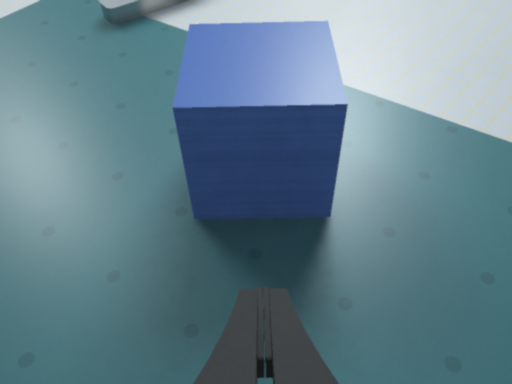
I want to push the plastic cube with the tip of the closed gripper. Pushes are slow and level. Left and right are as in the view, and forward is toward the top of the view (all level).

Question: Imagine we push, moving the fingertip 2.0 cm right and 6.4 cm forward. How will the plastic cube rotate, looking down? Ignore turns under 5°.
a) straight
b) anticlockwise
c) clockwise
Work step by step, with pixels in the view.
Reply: The push goes from (263, 295) to (315, 139).
In the view, it goes mostly up.
The center of mass is at (260, 120). Projected to the push's height, it's at (260, 115).
The push's line passes right of the center of mass.
Pushing up, right of the center of mass, turns it counterclockwise.
Answer: b

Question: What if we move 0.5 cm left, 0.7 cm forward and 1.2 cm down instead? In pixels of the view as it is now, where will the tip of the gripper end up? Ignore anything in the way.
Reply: (245, 295)

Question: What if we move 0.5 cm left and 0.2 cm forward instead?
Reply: (246, 289)

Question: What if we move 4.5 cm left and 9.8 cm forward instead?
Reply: (153, 89)

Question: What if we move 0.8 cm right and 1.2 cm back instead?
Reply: (293, 335)
